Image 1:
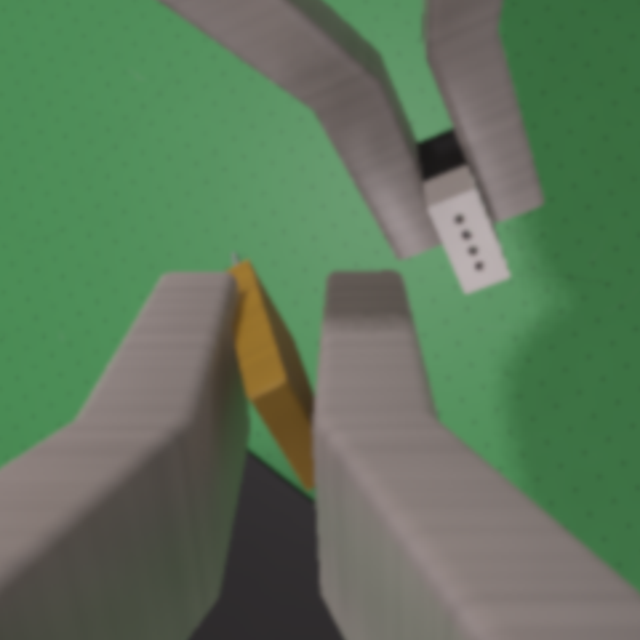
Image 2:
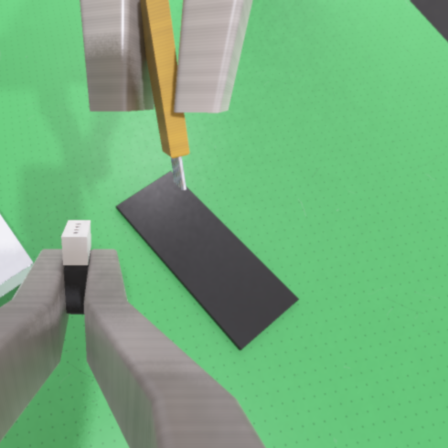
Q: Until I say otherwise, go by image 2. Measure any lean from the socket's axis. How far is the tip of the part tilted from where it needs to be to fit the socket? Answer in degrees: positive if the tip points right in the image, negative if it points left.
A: +14°
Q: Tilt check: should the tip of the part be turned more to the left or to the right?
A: left
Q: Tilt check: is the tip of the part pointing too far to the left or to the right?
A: right
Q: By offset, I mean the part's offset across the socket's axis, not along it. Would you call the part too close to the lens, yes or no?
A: Yes
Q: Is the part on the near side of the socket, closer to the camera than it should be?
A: Yes
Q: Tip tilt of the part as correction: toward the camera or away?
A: As correction, the tip should be tilted 2° toward the camera.
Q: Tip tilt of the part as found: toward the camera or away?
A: As found, the tip is tilted 2° away from the camera.
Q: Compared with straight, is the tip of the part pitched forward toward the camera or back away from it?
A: The tip is pitched back away from the camera.
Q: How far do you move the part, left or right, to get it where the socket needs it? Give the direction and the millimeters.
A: 24.7 mm left
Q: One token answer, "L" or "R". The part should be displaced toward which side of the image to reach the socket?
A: L
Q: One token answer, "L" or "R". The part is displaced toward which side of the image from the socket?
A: R
